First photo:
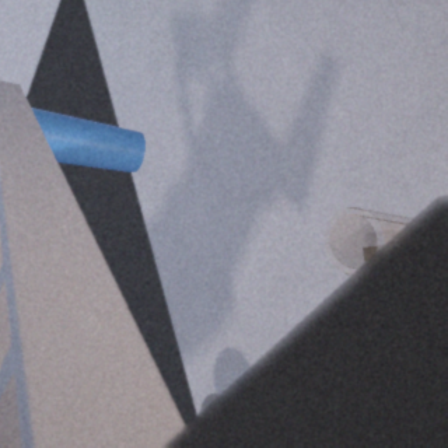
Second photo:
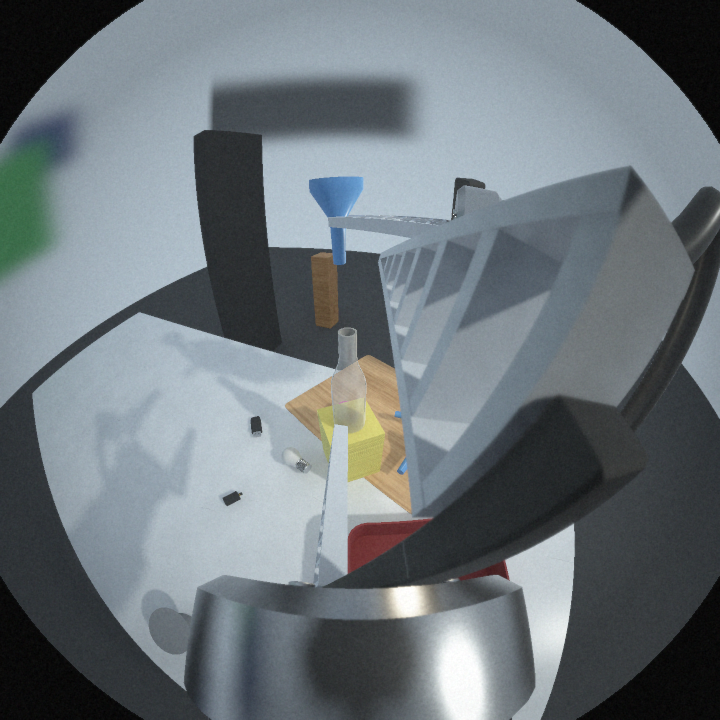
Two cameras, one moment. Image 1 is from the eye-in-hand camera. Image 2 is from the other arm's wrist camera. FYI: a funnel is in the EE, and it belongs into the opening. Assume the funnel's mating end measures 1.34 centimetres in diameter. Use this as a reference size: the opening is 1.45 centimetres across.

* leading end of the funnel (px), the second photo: (339, 263)
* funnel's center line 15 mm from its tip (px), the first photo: (80, 142)
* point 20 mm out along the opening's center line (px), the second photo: (347, 313)
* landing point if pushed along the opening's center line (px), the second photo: (341, 326)
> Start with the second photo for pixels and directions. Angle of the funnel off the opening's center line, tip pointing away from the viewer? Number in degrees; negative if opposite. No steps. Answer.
1
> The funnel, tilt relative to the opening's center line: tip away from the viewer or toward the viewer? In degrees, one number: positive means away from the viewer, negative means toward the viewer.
1
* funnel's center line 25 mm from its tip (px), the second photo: (338, 235)
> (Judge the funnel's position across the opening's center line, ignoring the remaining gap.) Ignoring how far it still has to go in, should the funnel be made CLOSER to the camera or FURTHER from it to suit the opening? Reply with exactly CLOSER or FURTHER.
CLOSER
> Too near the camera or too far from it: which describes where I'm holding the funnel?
Too far from it.
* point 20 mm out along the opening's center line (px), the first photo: (286, 229)
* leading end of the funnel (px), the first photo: (136, 152)
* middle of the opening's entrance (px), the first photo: (352, 240)
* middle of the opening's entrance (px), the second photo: (347, 332)
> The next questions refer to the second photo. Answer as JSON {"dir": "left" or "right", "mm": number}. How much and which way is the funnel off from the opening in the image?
{"dir": "left", "mm": 6.0}
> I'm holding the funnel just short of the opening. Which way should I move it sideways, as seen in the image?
Right.
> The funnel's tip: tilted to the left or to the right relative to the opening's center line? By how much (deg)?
2° right
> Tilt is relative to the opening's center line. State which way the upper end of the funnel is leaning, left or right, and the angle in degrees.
Left, 2 degrees
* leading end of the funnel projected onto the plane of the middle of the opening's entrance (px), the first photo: (351, 192)
